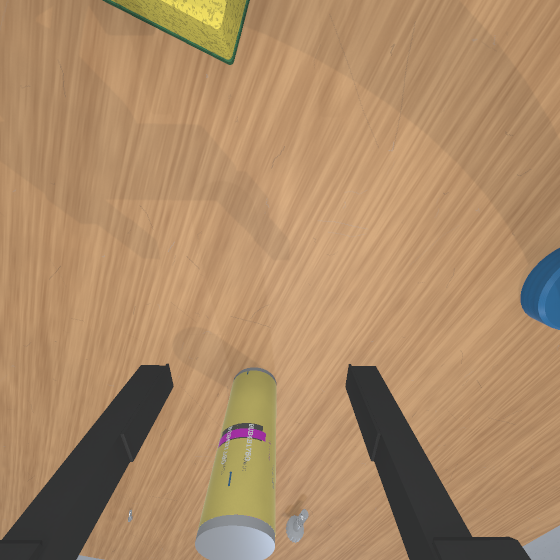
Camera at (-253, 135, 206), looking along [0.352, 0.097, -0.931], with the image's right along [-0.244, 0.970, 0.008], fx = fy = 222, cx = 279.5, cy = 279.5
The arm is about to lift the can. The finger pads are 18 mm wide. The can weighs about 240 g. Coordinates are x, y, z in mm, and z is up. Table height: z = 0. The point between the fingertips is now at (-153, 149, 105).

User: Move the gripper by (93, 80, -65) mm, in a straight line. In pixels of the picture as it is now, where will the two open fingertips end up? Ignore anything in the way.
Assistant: (271, 408) and (369, 408)

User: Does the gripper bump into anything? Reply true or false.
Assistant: true

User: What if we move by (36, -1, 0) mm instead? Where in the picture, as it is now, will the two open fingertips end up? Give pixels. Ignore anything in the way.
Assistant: (165, 416) and (325, 416)

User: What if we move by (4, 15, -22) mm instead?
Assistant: (208, 359) and (356, 359)
